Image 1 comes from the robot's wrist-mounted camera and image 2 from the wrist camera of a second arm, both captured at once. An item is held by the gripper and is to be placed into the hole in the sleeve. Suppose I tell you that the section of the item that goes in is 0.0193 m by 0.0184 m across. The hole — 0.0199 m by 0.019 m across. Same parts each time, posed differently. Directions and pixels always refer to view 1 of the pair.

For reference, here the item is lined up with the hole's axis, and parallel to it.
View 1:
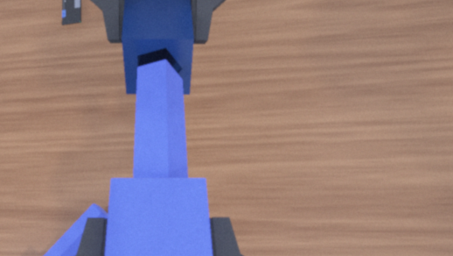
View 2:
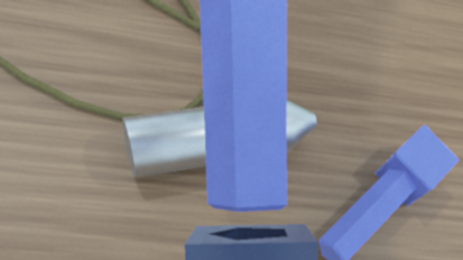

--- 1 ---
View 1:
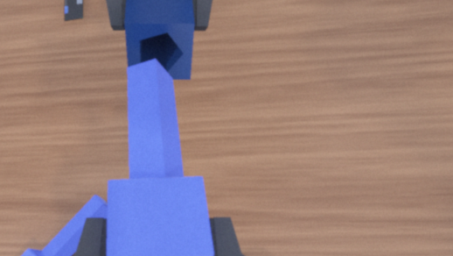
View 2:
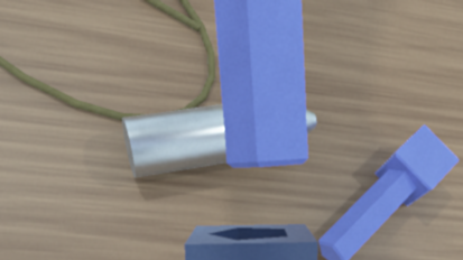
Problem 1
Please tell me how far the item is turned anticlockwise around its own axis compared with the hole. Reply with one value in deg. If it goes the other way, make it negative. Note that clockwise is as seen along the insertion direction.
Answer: 0
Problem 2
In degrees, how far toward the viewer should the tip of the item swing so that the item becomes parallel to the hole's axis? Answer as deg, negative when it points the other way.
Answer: -1
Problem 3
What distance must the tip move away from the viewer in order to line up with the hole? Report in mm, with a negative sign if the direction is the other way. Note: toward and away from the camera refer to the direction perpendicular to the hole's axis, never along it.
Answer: -0.6
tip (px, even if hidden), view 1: [148, 77]
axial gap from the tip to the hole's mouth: 15.8 mm

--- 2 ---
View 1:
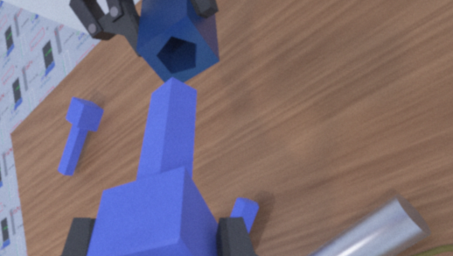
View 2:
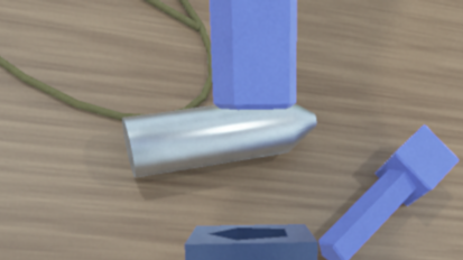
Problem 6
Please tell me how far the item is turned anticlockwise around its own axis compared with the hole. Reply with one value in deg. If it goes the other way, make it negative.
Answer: -11
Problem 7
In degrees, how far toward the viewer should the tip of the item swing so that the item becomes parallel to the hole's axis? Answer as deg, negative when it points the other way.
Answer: 4
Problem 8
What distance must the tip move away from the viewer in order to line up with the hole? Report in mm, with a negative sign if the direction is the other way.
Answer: -1.6
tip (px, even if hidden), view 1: [175, 96]
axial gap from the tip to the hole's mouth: 28.5 mm

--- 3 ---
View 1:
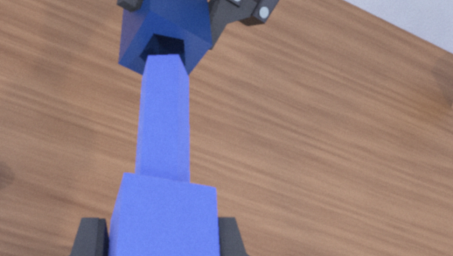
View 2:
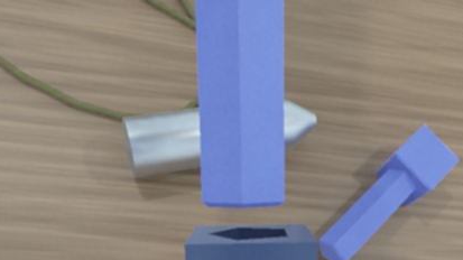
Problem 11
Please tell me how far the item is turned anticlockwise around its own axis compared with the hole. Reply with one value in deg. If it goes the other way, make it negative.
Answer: 17
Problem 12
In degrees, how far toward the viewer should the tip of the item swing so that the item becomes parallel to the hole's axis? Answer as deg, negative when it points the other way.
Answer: -2
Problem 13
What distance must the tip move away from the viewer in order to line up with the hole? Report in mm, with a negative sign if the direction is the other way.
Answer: -2.9
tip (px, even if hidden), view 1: [164, 70]
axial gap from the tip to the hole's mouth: 6.3 mm
